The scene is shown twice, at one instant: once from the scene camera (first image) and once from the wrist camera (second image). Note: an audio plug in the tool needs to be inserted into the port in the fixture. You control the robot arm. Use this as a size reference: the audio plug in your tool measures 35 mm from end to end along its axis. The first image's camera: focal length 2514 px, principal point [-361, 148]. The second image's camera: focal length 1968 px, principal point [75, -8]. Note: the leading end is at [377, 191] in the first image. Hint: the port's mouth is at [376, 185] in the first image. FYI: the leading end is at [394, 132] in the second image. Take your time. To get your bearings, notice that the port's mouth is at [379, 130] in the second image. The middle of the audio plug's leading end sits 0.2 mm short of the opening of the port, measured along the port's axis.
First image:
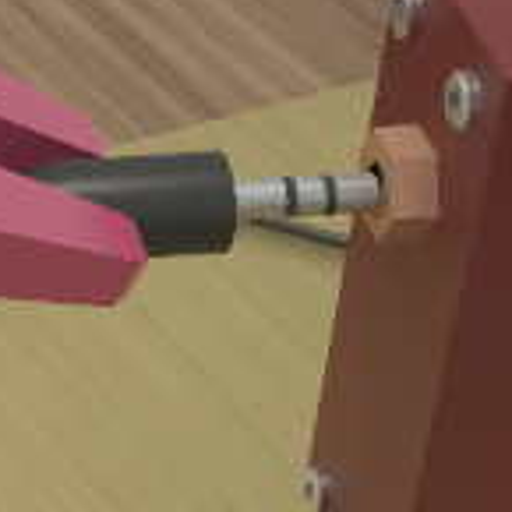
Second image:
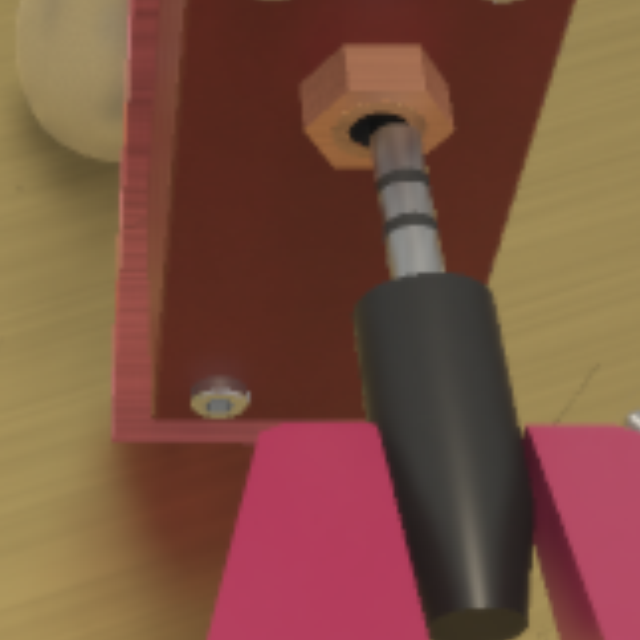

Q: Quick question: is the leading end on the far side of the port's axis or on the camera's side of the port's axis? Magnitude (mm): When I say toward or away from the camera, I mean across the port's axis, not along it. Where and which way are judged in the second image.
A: Far side, 0.2 mm

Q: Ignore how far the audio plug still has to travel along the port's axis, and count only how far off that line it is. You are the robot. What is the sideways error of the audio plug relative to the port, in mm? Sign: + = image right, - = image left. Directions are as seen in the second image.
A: +1.0 mm

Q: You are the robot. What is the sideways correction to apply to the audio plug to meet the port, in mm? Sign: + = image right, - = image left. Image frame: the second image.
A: -1.0 mm

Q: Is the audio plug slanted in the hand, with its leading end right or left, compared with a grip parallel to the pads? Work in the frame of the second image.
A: Left

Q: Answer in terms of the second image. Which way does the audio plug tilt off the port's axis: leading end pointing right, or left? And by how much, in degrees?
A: Left, 2°

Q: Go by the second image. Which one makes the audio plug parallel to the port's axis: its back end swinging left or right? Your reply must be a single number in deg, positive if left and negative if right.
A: 2
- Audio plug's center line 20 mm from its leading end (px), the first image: [153, 206]
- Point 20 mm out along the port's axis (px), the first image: [151, 194]
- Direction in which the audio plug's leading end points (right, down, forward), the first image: [1.00, -0.06, 0.07]
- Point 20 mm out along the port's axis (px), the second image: [411, 391]
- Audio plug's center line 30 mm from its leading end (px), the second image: [463, 548]
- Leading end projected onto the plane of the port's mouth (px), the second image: [393, 130]
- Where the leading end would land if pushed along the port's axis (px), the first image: [379, 191]

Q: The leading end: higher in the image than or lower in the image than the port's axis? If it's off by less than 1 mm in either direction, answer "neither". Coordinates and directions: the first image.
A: neither
